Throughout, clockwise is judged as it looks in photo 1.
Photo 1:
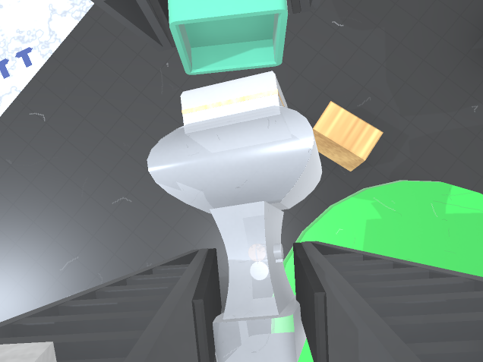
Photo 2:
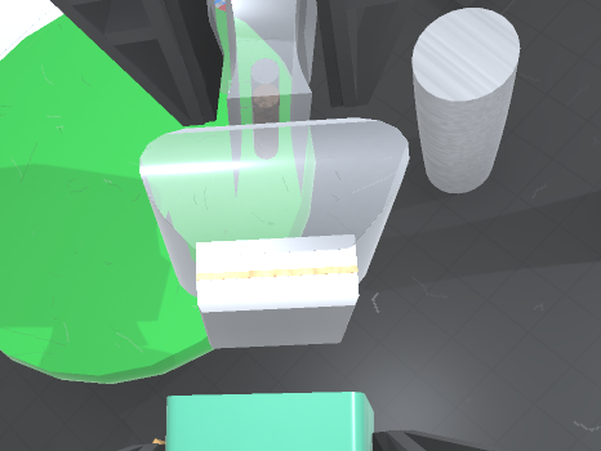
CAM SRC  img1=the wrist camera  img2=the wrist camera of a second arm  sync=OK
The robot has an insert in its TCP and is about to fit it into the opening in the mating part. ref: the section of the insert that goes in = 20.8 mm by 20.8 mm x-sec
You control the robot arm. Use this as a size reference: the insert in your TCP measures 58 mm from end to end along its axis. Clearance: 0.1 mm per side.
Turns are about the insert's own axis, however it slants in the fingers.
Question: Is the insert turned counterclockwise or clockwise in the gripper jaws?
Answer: counterclockwise
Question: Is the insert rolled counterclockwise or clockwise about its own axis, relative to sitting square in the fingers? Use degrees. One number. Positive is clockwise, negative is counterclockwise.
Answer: -11
